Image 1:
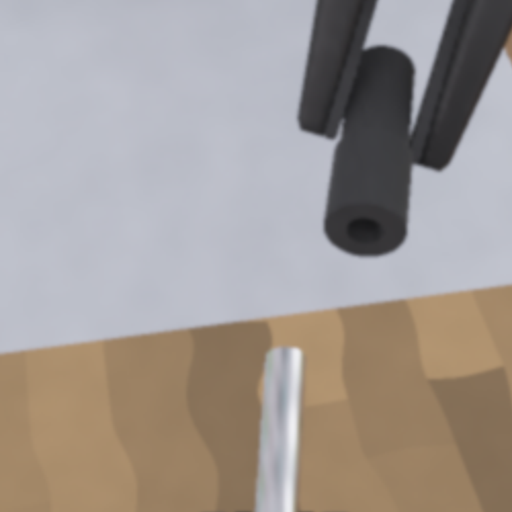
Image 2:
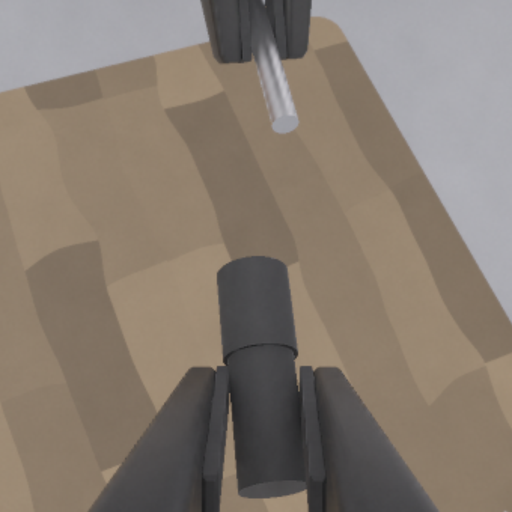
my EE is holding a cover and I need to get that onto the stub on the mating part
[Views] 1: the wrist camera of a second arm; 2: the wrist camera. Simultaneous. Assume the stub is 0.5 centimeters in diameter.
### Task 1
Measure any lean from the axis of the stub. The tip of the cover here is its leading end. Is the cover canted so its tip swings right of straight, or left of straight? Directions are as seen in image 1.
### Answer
Left
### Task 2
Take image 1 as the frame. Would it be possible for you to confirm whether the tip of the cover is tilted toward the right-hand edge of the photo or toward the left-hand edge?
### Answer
It is tilted toward the left-hand edge.
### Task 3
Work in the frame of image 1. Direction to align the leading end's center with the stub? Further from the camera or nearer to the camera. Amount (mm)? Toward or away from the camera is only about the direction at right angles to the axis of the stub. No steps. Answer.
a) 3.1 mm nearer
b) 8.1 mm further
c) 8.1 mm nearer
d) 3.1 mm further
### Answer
c
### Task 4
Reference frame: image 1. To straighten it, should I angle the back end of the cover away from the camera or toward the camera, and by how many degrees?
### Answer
Toward the camera, 6 degrees
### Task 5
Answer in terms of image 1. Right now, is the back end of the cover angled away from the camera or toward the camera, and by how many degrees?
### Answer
Away from the camera, 6 degrees
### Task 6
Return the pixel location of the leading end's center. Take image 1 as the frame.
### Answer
(364, 231)
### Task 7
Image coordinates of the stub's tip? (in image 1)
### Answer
(286, 357)
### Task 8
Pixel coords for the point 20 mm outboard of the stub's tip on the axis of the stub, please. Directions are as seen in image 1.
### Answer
(293, 228)
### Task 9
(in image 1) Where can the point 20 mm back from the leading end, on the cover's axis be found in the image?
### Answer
(375, 135)
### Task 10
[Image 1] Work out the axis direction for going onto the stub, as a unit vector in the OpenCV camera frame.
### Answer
[-0.06, 0.80, -0.60]
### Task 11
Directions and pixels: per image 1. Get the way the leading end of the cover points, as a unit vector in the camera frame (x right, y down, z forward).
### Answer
[-0.14, 0.73, -0.67]
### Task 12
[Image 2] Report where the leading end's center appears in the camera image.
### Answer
(252, 271)
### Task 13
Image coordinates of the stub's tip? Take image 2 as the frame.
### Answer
(285, 124)
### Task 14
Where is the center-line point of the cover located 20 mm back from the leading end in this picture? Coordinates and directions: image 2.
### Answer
(263, 386)
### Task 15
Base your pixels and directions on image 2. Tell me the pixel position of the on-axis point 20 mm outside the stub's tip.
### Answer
(309, 212)
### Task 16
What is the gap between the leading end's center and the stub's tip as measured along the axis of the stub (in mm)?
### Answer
25.9 mm
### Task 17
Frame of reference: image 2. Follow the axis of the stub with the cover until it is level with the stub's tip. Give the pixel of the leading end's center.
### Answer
(226, 154)
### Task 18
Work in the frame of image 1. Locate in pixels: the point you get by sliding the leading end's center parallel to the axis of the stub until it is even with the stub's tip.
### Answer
(362, 392)
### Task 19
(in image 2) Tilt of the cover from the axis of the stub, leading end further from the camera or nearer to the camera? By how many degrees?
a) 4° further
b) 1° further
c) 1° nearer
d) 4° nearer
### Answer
d
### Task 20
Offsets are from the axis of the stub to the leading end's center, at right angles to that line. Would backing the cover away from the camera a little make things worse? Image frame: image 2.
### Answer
Yes
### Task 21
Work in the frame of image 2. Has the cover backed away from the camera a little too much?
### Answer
Yes
